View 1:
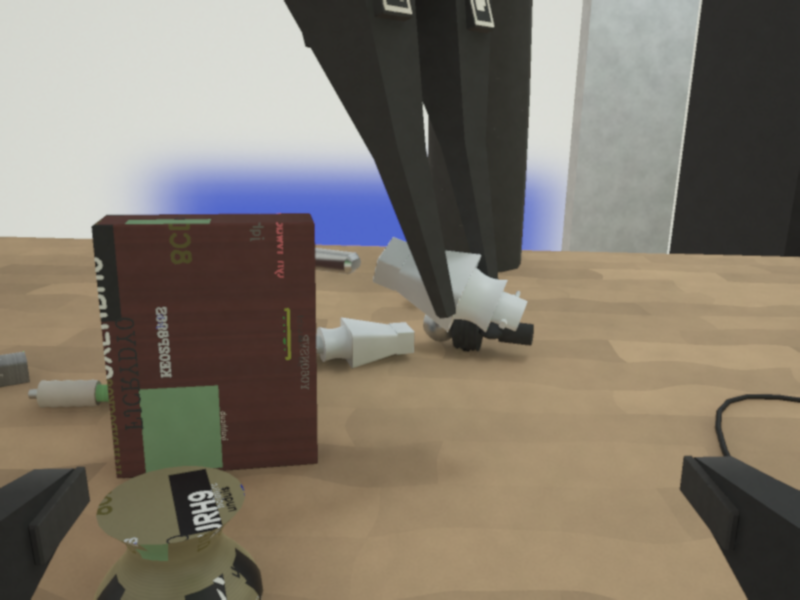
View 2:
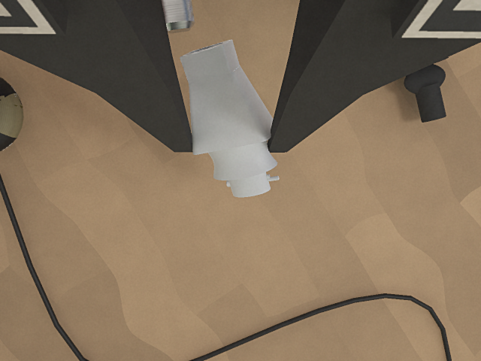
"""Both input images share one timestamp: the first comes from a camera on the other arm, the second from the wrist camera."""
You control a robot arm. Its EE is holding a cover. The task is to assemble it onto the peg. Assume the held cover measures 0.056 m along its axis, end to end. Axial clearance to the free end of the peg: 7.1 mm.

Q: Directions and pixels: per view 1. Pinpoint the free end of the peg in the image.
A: (356, 264)
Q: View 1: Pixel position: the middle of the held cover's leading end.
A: (382, 259)
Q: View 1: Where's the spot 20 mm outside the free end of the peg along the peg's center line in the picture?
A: (405, 270)
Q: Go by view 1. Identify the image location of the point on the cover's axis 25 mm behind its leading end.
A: (443, 284)
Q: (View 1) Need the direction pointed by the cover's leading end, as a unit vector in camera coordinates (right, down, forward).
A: [-0.91, -0.38, 0.14]
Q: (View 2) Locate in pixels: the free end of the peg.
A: (178, 30)
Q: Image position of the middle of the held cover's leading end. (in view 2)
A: (206, 47)
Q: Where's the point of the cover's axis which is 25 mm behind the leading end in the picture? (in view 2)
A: (228, 117)
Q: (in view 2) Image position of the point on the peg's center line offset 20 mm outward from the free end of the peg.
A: (188, 90)
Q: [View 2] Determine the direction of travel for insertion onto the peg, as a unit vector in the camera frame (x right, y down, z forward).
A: [-0.15, -0.99, -0.08]
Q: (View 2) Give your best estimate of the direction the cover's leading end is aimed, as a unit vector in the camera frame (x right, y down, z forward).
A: [-0.29, -0.88, -0.39]
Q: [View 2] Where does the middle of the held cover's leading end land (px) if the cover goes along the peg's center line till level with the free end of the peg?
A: (202, 26)
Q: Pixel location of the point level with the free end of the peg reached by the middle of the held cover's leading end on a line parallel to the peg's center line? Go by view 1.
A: (365, 257)
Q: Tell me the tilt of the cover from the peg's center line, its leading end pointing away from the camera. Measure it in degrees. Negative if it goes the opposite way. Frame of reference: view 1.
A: -14.0
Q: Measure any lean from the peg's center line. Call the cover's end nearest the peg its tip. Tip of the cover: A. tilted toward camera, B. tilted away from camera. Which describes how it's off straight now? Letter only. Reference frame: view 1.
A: A
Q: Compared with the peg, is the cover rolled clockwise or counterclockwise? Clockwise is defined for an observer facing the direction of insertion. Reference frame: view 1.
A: counterclockwise
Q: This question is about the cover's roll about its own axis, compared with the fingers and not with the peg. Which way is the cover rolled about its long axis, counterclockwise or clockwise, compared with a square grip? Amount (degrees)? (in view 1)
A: 16.3° counterclockwise
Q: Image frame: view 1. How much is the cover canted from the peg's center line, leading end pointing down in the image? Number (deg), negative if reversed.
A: -15.0
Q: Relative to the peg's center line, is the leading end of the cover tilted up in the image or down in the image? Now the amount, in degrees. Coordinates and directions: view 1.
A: 15.0° up
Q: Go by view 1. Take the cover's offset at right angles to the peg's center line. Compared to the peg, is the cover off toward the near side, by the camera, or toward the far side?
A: Toward the far side, 7.7 mm.
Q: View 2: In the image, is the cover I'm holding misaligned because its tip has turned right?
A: No
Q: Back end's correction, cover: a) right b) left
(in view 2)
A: b
